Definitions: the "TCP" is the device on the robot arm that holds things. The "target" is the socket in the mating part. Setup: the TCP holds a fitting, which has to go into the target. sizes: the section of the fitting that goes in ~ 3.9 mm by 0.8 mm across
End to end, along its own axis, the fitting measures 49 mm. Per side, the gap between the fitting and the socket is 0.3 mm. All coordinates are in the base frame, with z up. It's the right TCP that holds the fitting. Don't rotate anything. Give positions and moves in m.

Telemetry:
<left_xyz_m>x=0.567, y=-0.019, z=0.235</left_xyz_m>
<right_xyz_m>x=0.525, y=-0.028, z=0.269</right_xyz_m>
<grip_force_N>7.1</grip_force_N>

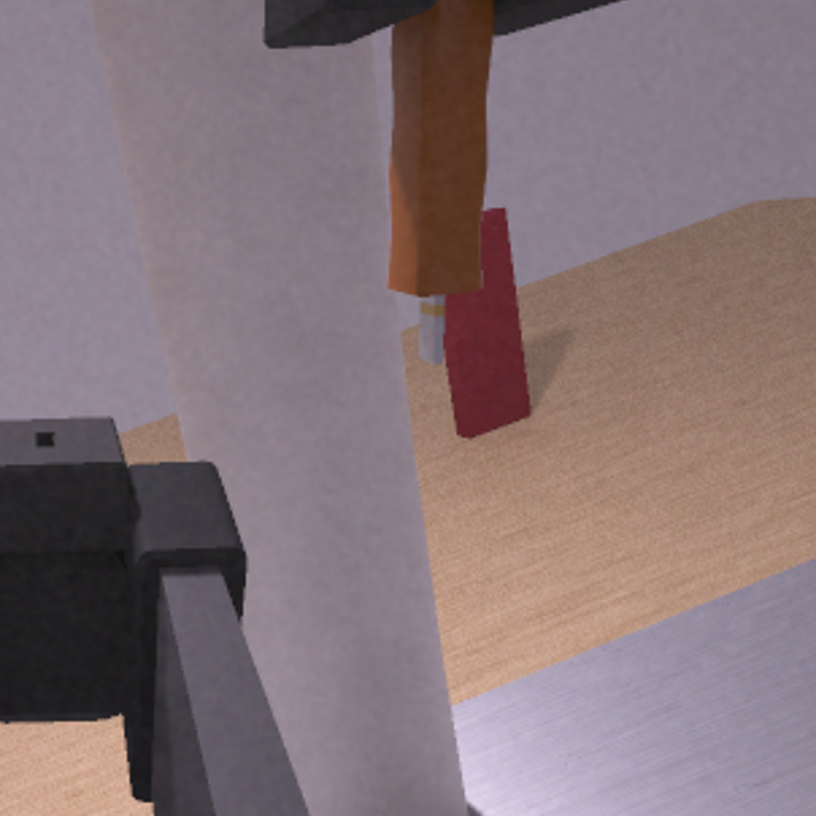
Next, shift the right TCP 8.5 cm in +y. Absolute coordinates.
x=0.525, y=0.057, z=0.269
